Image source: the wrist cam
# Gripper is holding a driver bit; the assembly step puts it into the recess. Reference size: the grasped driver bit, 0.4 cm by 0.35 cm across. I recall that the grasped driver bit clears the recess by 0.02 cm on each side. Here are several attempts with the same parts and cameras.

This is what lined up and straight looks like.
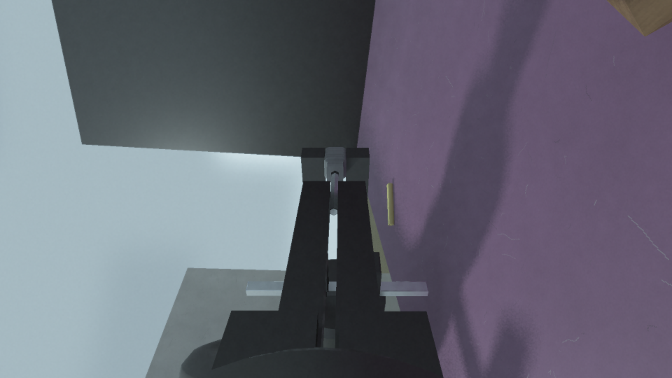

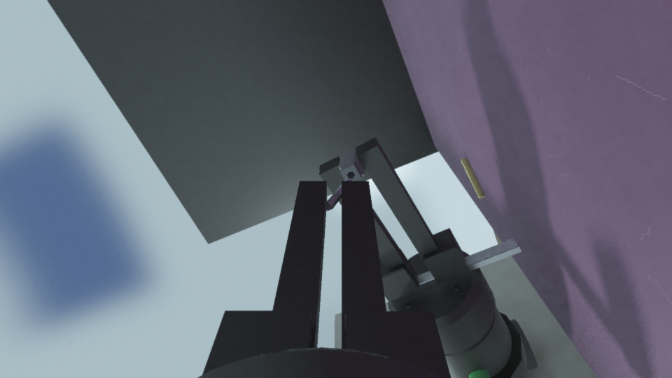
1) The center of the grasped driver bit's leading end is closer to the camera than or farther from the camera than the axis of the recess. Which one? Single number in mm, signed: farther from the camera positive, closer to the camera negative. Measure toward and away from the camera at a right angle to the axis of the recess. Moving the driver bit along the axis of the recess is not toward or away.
-1

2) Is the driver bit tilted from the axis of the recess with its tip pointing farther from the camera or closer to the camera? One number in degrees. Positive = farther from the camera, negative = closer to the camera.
4

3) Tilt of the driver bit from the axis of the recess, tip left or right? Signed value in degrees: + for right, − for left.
11

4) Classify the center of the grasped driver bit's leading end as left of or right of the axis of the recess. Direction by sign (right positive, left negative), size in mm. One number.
-1

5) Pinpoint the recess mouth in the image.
(350, 175)

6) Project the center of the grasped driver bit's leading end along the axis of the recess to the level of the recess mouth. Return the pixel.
(349, 173)
